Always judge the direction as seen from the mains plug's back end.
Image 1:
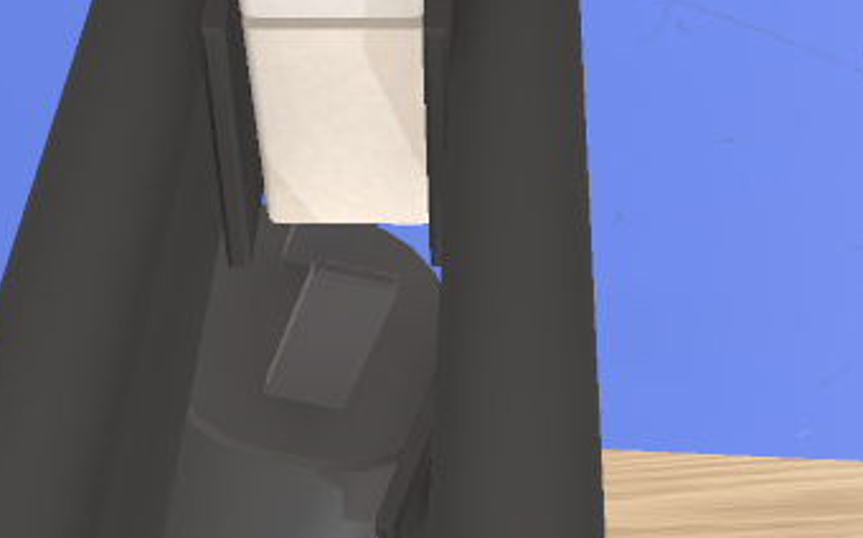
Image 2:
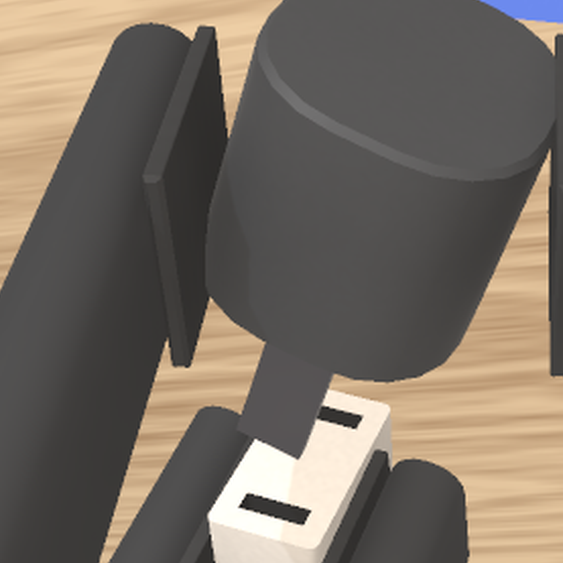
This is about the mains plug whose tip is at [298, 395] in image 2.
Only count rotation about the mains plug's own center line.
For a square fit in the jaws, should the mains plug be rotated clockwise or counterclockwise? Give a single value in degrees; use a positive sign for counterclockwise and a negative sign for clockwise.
16.5

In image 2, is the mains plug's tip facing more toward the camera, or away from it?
Away

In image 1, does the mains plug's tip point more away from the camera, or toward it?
Toward
